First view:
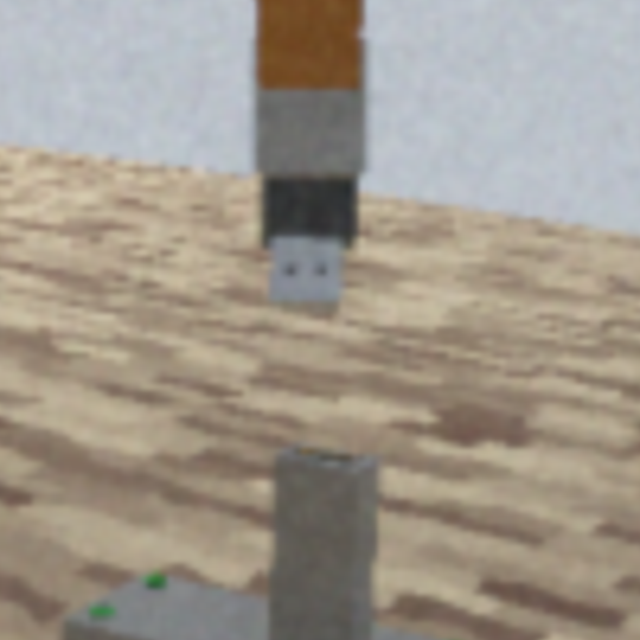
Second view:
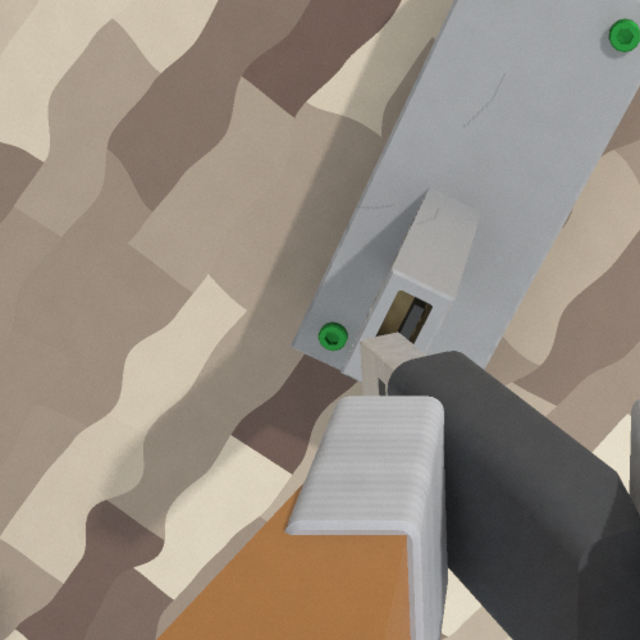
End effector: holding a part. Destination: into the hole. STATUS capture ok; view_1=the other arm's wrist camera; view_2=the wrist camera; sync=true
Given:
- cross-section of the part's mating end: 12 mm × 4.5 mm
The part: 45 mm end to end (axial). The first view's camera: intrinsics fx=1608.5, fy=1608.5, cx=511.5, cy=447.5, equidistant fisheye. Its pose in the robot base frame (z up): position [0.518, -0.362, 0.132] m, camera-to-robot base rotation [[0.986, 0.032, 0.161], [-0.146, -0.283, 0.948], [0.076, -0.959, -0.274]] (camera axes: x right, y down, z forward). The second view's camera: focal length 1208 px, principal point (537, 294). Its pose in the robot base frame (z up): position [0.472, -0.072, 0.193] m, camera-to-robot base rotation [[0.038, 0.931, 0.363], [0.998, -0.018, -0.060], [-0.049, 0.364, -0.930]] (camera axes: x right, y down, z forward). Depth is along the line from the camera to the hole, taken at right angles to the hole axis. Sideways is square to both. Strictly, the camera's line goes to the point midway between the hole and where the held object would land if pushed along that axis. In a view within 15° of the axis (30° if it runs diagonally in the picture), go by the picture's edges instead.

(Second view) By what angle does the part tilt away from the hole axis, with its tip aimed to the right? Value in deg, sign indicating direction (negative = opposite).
-30

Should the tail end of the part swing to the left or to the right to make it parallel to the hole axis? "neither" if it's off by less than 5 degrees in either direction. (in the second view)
Left

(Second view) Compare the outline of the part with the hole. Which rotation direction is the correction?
Clockwise

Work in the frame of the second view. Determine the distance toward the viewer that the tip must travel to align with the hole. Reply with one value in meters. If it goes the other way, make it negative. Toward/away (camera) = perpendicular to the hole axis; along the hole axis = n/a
-0.0057

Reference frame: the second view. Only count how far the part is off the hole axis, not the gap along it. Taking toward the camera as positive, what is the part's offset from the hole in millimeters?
5.7 mm

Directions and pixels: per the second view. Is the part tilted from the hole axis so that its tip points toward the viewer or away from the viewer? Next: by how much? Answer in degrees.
14 degrees away

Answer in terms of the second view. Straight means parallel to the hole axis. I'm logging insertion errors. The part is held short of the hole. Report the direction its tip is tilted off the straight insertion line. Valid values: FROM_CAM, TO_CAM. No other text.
FROM_CAM
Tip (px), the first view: (304, 307)
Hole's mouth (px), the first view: (327, 455)
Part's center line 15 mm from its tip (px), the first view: (307, 226)
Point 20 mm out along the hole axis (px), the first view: (333, 341)
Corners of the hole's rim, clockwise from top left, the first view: (289, 453), (302, 446), (366, 458), (353, 465)
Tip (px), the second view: (382, 387)
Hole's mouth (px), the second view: (396, 337)
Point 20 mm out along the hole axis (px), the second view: (367, 408)
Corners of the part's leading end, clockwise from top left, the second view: (358, 339), (399, 331), (404, 433), (365, 443)
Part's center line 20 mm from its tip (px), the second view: (467, 467)
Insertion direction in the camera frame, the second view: [0.05, -0.36, 0.93]
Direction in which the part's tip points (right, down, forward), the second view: [-0.50, -0.30, 0.81]
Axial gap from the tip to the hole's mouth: 0.0250 m
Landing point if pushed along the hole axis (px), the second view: (415, 300)
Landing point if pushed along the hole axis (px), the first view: (298, 450)
